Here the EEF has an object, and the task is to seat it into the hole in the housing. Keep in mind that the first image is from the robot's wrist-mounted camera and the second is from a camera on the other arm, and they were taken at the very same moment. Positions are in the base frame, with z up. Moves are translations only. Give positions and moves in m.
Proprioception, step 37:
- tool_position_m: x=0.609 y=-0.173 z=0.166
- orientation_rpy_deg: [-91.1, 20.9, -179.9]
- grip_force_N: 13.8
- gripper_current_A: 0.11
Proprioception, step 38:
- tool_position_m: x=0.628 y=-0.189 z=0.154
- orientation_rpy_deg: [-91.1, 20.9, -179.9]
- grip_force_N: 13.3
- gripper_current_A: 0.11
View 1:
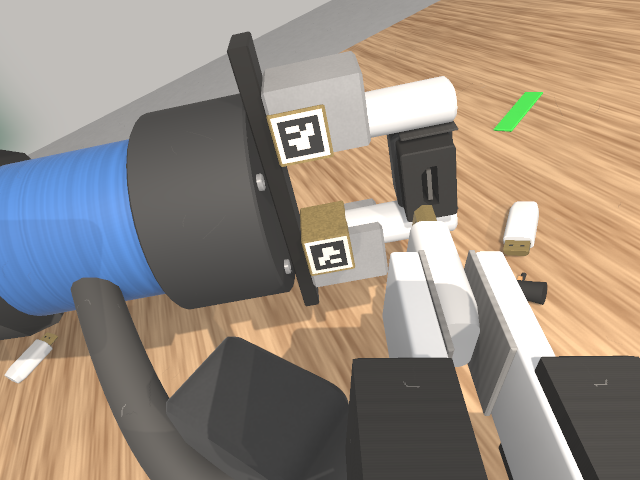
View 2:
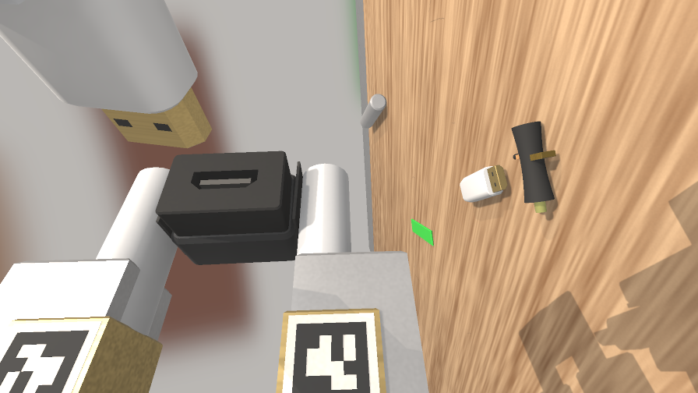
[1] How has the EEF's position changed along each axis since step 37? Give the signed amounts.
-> x=0.019 y=-0.016 z=-0.012

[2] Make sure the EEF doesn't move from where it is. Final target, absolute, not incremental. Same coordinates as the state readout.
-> x=0.628 y=-0.189 z=0.154
